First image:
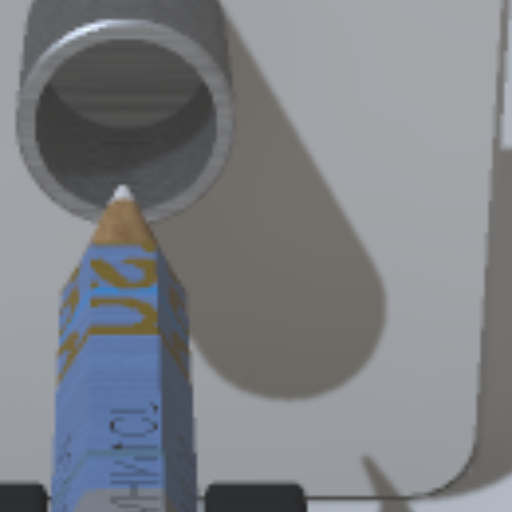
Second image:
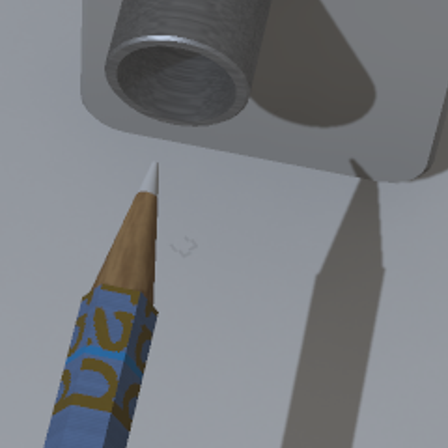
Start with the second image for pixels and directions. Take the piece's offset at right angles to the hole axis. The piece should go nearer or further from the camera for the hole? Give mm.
Nearer, 1 mm.
